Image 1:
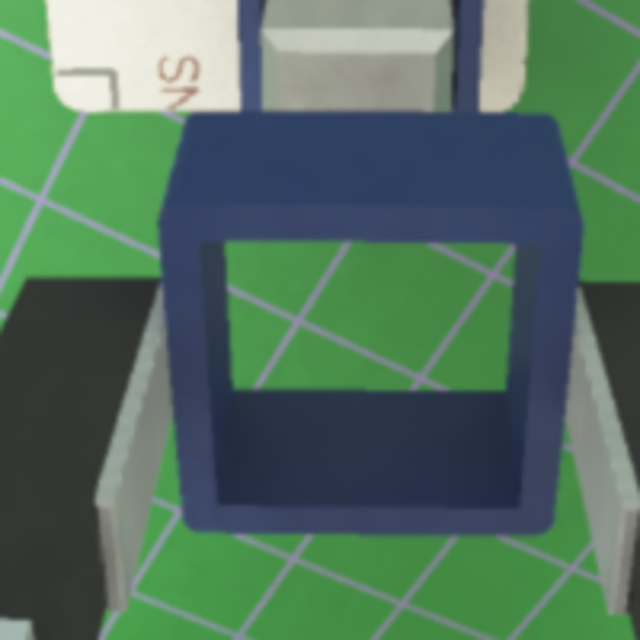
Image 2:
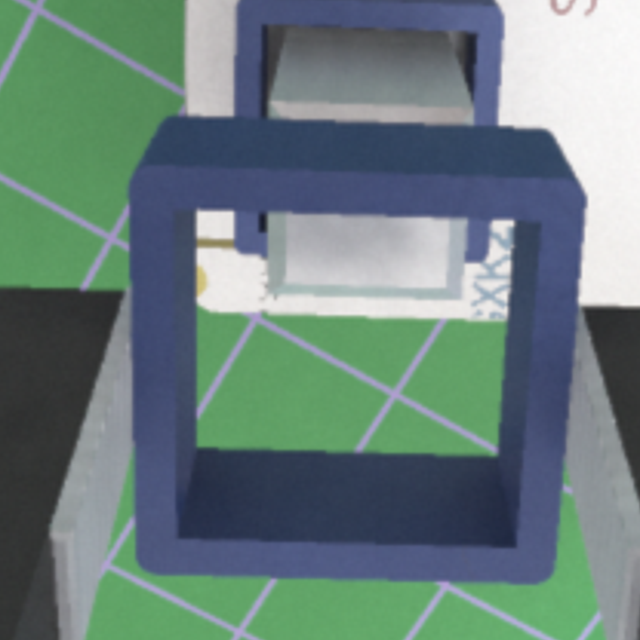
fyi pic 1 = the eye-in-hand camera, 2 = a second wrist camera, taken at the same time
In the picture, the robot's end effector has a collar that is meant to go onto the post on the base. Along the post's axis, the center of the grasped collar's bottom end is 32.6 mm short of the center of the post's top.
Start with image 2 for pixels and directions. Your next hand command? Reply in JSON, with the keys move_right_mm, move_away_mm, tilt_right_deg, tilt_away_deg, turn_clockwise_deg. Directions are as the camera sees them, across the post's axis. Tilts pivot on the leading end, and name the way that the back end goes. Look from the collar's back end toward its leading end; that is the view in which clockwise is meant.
{"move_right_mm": 1.7, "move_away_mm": 0.1, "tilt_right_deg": 0, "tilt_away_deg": 0, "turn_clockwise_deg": 0}
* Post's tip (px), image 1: (356,123)
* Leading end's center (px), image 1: (370,272)
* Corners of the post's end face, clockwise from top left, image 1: (278,51), (435,53), (431,192), (281,190)
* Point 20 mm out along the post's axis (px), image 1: (353,207)
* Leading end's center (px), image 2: (352,310)
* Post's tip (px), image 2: (368,208)
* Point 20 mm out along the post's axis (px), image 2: (370,266)
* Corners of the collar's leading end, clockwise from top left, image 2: (156,113), (559,127), (530,489), (161,479)
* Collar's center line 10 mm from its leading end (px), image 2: (352,350)
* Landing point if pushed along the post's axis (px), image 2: (352,207)
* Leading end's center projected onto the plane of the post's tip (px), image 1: (371,123)
